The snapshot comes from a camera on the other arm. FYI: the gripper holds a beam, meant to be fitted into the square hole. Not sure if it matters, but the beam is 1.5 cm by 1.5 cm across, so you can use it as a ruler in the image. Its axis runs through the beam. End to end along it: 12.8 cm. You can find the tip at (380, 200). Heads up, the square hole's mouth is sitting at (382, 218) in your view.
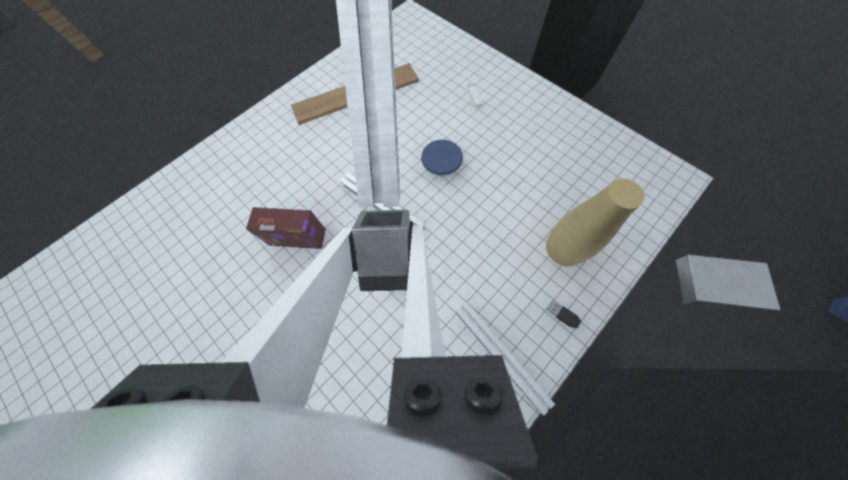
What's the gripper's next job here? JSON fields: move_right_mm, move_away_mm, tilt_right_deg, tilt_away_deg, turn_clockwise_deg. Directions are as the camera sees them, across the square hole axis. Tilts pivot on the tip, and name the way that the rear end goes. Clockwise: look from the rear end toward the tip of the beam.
{"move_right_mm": 0.1, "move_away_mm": 0.2, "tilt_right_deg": 0, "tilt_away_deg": 1, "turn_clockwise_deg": 0}
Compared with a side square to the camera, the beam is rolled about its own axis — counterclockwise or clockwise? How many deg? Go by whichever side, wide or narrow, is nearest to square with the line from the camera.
Clockwise, 8°
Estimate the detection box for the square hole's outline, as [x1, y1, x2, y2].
[359, 211, 402, 226]
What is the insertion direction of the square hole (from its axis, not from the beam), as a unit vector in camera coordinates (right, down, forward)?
[0.02, 0.91, 0.42]
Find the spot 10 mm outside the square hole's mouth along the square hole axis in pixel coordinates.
(380, 194)
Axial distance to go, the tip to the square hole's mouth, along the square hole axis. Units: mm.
8 mm
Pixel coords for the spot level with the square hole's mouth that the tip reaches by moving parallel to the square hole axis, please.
(382, 218)
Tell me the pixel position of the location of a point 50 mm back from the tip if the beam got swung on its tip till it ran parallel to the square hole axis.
(368, 56)
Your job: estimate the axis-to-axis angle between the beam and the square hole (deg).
1°
